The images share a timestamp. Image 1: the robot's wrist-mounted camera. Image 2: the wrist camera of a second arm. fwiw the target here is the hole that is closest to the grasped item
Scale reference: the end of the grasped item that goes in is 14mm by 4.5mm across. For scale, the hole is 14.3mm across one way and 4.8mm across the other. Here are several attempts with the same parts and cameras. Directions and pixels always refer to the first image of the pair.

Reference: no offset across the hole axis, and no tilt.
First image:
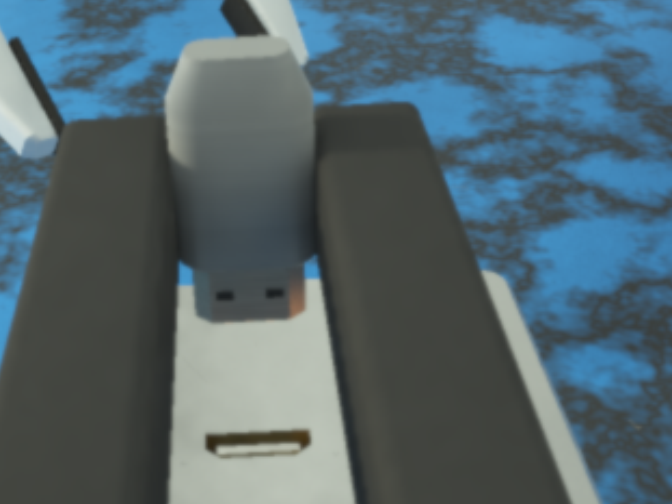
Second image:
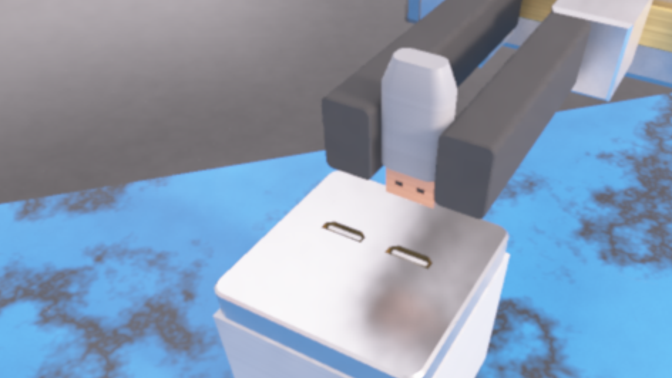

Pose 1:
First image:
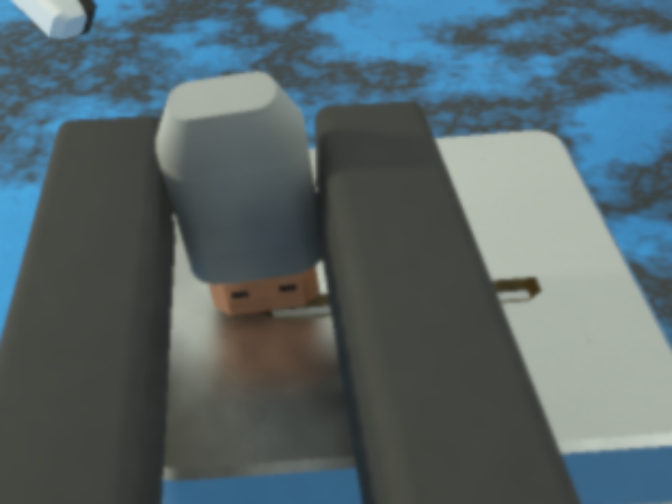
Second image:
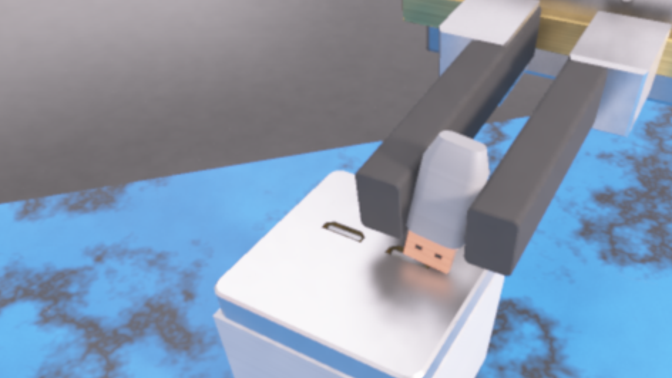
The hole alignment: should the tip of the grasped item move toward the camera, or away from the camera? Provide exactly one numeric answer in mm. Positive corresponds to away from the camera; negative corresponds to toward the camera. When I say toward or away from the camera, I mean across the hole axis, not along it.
-0.5
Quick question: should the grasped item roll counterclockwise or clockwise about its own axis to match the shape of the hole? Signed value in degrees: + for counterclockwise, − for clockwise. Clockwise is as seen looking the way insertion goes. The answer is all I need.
0
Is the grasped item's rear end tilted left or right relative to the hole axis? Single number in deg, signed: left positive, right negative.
5
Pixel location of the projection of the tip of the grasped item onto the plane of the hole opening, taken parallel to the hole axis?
[268, 306]
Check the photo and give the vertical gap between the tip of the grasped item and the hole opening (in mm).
1.5

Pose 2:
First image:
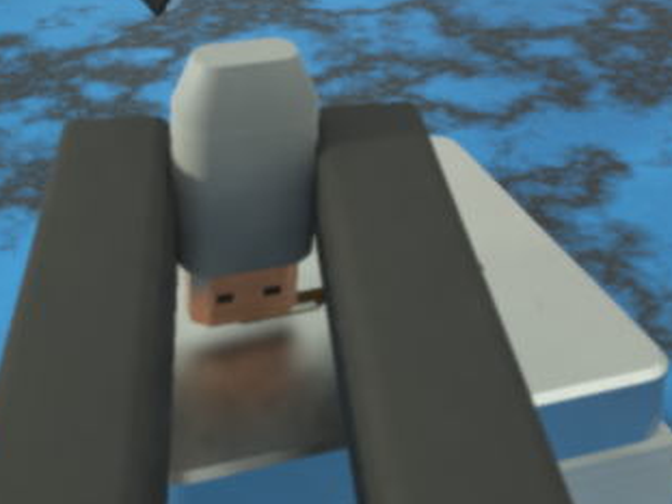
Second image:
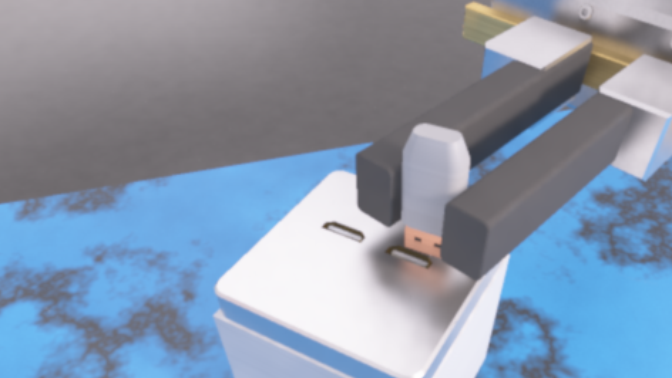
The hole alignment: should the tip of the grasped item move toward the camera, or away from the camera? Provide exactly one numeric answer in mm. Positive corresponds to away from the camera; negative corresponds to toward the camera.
4.0
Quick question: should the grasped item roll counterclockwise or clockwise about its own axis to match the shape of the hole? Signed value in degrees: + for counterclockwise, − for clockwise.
-1
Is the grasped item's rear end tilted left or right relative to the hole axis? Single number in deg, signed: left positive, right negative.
-3
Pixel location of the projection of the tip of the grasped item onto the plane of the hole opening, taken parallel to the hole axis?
[244, 326]
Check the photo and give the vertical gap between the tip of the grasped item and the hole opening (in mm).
2.4

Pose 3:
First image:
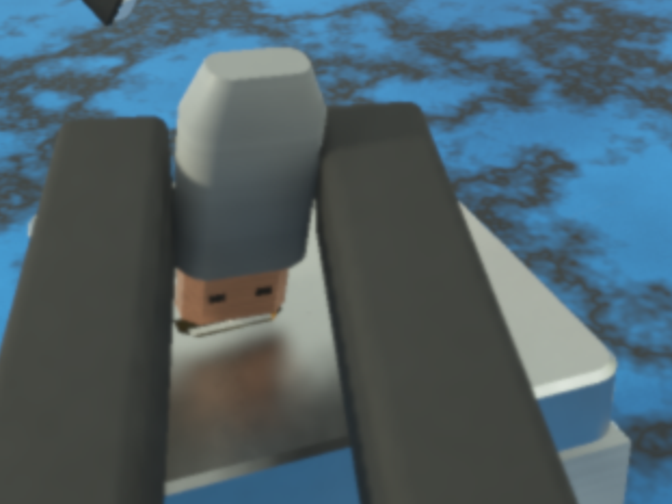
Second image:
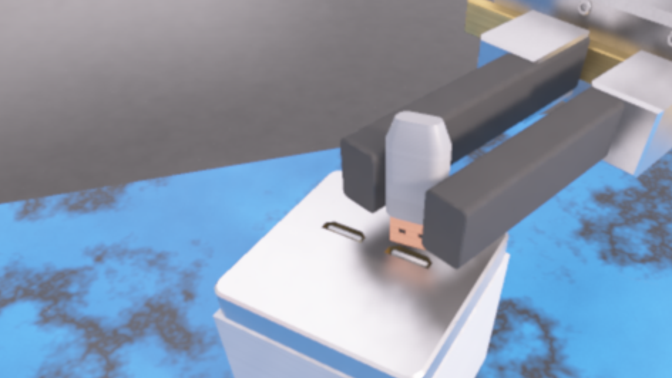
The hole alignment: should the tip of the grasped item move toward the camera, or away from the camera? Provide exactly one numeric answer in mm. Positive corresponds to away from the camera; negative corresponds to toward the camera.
2.4
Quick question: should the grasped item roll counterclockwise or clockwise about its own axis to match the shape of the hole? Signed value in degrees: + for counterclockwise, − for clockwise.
-1
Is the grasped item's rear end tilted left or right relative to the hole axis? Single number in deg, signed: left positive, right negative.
-7
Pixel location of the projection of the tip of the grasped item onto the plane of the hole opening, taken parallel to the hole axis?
[233, 329]
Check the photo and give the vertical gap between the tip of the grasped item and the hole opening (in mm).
3.2

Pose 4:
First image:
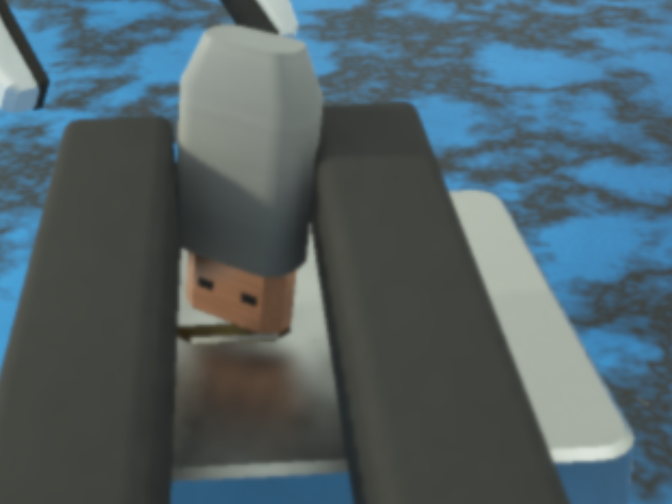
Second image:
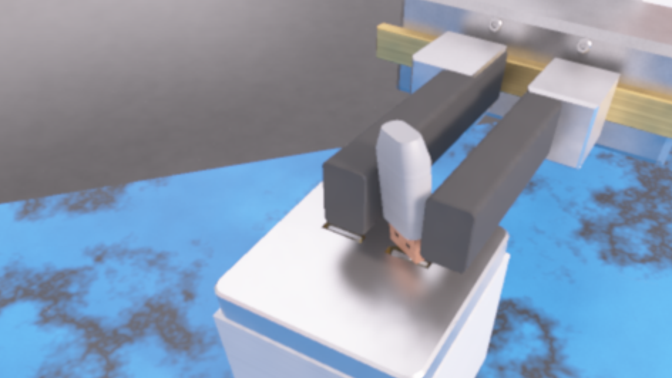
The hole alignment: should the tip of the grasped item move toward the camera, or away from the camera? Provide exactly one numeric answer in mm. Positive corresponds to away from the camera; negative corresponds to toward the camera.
0.0
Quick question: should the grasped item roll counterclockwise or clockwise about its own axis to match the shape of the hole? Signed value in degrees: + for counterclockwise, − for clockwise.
32
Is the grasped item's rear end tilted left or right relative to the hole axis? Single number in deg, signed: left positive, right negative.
-7
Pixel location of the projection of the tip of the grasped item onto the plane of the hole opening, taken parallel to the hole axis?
[235, 333]
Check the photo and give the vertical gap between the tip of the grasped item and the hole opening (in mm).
2.7

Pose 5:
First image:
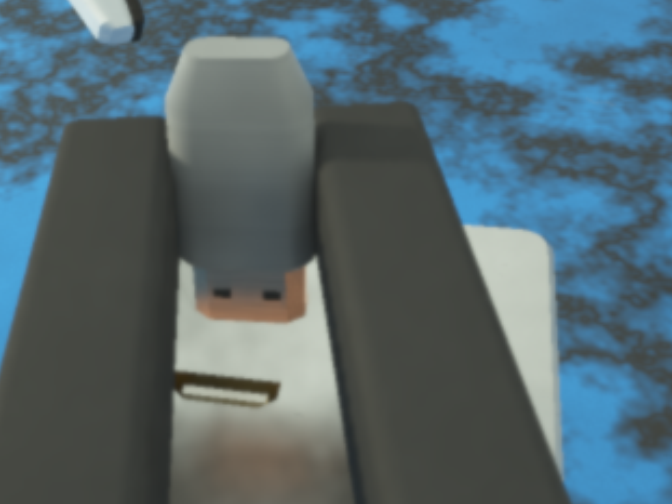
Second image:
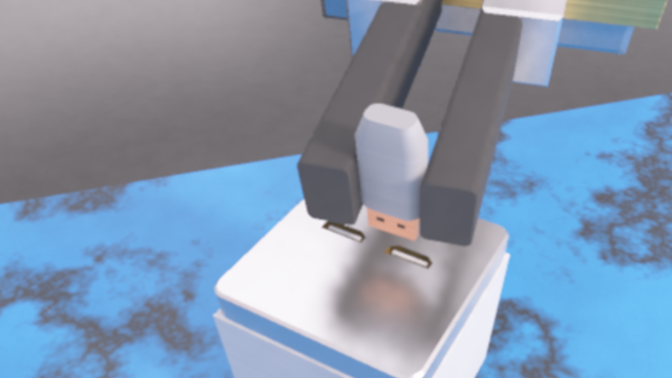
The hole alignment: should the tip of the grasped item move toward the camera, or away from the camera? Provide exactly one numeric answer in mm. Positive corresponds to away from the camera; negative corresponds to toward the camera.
-2.0
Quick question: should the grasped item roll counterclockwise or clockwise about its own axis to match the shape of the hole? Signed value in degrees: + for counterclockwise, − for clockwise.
-3
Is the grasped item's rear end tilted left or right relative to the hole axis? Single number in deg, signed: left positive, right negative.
-1
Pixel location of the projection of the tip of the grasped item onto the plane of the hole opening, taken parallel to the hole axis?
[255, 375]
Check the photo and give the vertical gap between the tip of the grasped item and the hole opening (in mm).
11.3
